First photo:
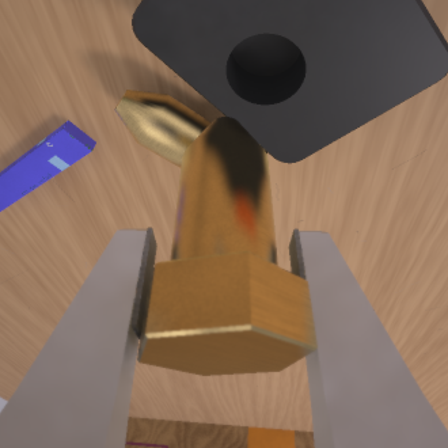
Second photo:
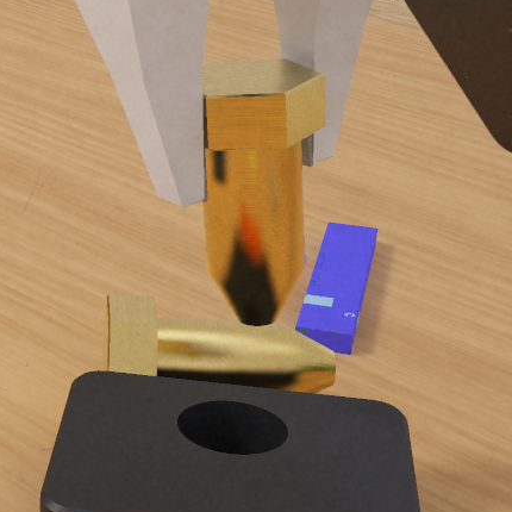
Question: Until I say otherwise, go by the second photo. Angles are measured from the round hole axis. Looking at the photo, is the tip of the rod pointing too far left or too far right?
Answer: It's pointing too far right.
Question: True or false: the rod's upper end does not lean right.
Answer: true
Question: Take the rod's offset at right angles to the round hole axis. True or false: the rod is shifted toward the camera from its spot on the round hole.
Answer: False
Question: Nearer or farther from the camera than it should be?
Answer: farther
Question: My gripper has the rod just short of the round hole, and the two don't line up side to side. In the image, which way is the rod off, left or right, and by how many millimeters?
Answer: Right, 3.8 mm
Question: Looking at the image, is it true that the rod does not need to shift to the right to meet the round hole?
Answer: Yes
